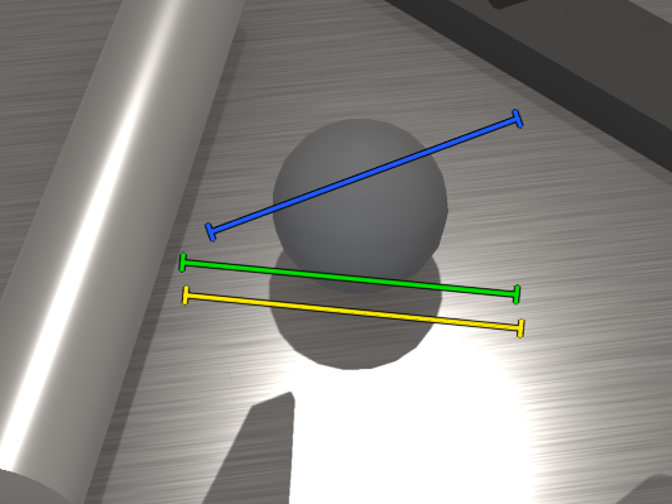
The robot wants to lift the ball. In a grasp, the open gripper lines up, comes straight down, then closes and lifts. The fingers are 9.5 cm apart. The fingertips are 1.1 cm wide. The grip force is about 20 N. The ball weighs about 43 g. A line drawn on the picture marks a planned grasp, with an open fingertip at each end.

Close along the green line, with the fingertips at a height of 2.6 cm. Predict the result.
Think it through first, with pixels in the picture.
Open fingertips: (182, 262) and (516, 294)
Way in: clear.
The fingers overlap it by 1.5 cm from their tips.
They only catch its edge, so the first finger pushes it aside.
Answer: A finger catches its edge, and pushes it aside.
